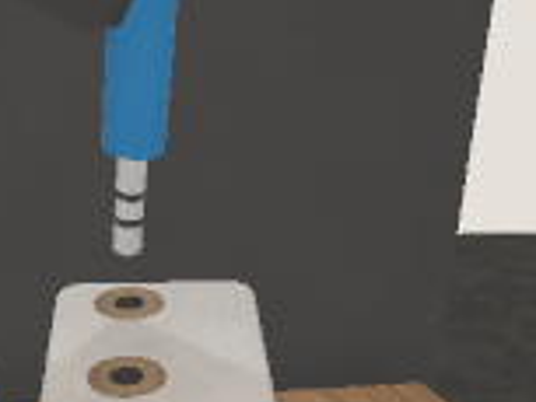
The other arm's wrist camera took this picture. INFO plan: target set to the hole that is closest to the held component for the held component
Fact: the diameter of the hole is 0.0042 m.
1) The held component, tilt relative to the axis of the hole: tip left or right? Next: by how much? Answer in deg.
Left, 5°
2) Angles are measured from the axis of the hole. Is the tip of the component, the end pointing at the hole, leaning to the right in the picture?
No
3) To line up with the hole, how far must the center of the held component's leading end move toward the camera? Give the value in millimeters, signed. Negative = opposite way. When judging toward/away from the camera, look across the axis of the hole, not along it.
-3.9
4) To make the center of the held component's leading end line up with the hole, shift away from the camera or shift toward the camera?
Away
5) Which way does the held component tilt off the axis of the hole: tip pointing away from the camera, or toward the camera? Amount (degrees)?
Away, 6°
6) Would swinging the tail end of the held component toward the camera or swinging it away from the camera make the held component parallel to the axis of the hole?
Away
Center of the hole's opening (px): (128, 303)
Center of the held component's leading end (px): (126, 251)
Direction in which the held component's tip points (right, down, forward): [-0.08, 0.78, 0.63]
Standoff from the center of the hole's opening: 9.3 mm
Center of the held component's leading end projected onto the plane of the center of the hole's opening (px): (128, 317)
